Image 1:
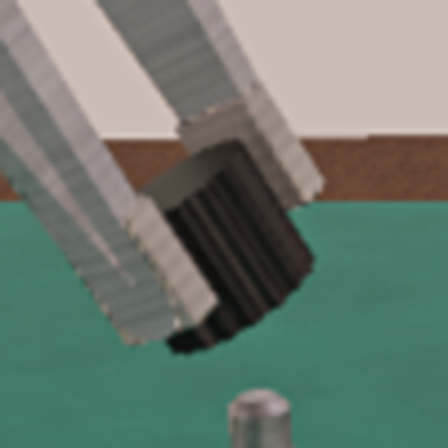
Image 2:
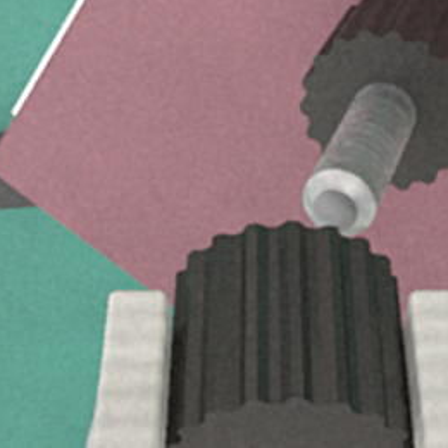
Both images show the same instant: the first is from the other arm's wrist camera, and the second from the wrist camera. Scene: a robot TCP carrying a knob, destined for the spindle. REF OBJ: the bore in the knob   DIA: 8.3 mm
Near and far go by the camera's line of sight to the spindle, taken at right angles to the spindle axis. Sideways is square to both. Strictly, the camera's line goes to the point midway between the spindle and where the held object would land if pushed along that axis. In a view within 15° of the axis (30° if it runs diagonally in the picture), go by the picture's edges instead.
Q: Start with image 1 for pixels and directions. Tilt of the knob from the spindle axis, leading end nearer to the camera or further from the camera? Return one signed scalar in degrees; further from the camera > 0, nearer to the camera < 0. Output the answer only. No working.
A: 2
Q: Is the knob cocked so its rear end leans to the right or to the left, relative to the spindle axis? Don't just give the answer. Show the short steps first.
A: Leading end at (242, 304)
10 mm back along its center line: (200, 240)
If it were straight, that would be at (236, 227)
The difference has a component of 37.0 px to the left
At about 7.98 px/mm, that's 37.0 / 7.98 = 4.6 mm
Its rear end leans asin(4.6 / 10) = 27° that way, so its leading end points to the right
Final answer: left
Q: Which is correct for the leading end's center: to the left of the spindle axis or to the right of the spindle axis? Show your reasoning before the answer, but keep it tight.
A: Leading end at (242, 304), spindle at (257, 396)
Gap along the axis ≈ 11.5 mm
Pushed straight on, it lands at (249, 389)
Its miss has a component of 7.8 px to the left
Scale that way ≈ 7.75 px/mm
Offset = 7.8 / 7.75 = 1.0 mm
Final answer: left
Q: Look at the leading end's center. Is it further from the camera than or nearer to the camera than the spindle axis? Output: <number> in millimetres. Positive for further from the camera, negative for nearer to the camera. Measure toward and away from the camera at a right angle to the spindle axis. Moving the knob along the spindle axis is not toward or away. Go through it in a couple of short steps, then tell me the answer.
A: Image 1: leading end at (242, 304), spindle at (257, 396)
Image 2: leading end at (285, 288), spindle at (335, 210)
Let g be the gap along the axis, d the offset away from image 1's camera, and s the offset to the right in image 1
s ≈ -1.0 mm
In image 1 it looks 11.8 mm out along the axis: 0.95 g + 0.32 d = 11.8
In image 2 it looks -0.9 mm across the axis (right is positive): -0.56 d - 0.83 s = -0.9
Solving: g = 11.4 mm, d = 3.1 mm
Final answer: 3.1
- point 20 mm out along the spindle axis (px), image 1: (245, 244)
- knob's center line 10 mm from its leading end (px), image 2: (287, 381)
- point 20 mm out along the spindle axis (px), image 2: (279, 321)
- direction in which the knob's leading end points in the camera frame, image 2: [0.00, -0.67, 0.75]
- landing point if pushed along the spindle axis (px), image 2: (316, 228)
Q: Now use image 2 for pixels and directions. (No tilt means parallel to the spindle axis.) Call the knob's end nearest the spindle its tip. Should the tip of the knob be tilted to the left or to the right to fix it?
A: The tip should be tilted to the right.
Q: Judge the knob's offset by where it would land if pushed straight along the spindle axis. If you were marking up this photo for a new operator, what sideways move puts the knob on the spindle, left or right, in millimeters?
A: Right, 0.9 mm
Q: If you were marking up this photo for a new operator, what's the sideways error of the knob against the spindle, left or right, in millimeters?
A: Left, 0.9 mm
